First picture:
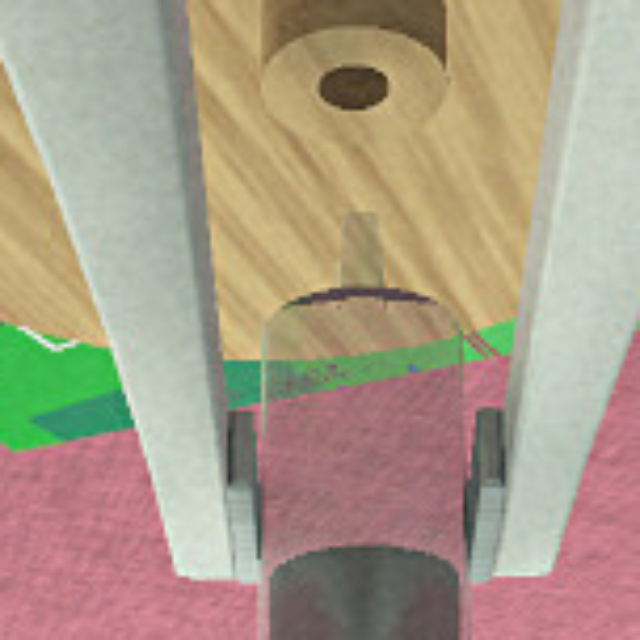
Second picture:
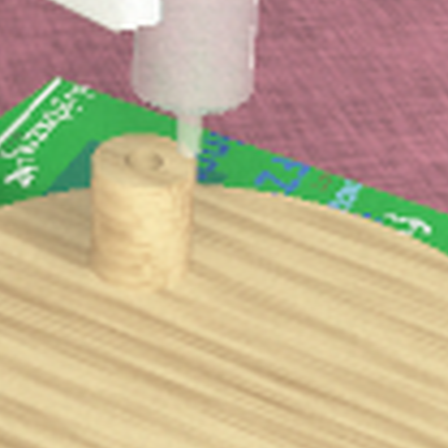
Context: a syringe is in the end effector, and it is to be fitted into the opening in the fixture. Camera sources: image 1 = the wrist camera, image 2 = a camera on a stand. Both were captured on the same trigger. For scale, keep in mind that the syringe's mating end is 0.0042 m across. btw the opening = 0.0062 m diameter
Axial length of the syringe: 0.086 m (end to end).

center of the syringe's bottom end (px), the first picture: (360, 221)
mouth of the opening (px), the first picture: (354, 88)
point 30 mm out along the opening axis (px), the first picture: (357, 407)
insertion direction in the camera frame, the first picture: [-0.01, -0.95, 0.31]
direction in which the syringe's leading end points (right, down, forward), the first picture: [-0.01, -0.95, 0.31]
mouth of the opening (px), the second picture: (144, 160)
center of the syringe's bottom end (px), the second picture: (188, 151)
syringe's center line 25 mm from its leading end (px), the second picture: (195, 5)
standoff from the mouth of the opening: 7 mm
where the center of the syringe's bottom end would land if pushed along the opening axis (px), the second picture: (186, 188)
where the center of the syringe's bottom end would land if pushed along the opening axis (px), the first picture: (359, 157)
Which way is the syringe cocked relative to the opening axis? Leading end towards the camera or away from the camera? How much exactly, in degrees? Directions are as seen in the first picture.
0°
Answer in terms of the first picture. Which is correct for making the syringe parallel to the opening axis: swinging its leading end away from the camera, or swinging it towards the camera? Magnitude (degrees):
0°
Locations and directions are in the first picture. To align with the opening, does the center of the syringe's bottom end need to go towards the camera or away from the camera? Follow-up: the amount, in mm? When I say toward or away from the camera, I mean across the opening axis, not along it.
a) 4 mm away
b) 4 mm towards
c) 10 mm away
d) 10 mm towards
d
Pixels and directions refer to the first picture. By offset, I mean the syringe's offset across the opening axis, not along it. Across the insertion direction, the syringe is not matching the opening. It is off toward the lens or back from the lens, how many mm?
Back from the lens, 10 mm.
